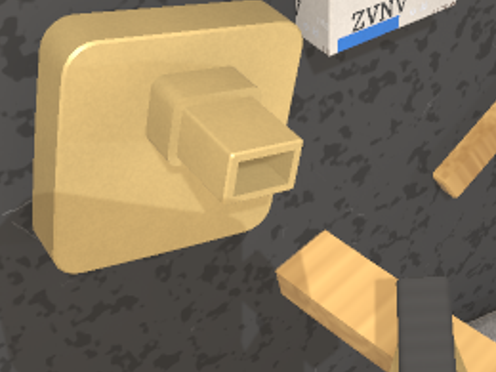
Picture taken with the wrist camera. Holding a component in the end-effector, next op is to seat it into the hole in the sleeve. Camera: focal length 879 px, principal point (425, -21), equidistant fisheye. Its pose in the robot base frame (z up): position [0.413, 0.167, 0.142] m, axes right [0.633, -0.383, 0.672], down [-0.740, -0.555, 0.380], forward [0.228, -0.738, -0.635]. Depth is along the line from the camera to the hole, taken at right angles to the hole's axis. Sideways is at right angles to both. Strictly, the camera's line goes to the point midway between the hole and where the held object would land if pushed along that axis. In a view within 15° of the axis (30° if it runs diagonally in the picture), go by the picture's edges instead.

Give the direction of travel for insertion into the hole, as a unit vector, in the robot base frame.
[0.00, 0.00, -1.00]
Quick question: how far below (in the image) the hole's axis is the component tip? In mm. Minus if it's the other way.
6
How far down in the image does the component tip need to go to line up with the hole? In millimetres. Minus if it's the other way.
-6
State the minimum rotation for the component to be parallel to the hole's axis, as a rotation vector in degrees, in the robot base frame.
[-5, -6, 0]
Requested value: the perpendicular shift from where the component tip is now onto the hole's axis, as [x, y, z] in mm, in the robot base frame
[5.7, -7.5, 0.0]
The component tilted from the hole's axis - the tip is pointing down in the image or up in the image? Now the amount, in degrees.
down, 7°
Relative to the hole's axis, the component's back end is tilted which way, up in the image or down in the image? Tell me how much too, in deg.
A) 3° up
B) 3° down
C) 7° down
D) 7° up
D
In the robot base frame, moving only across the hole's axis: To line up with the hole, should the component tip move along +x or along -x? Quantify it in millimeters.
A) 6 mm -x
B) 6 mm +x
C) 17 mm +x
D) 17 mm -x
B
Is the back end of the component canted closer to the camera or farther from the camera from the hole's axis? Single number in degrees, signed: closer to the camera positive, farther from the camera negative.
-4
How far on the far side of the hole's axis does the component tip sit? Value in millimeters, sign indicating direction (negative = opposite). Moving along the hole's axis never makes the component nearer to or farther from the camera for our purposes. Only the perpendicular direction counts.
-7
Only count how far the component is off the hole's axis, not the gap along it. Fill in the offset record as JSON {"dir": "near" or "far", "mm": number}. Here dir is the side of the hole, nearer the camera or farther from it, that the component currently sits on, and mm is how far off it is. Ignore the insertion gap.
{"dir": "near", "mm": 7}
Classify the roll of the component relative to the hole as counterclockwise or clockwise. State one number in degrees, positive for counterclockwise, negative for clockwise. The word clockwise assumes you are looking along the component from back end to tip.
22
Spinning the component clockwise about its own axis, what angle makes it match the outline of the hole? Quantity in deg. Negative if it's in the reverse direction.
22
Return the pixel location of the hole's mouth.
(264, 173)
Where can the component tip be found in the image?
(300, 259)
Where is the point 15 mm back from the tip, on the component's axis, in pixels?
(370, 310)
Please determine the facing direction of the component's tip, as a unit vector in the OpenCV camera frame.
[-0.77, -0.34, 0.54]
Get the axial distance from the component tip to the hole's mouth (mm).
23 mm
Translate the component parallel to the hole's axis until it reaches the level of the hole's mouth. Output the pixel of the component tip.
(220, 180)
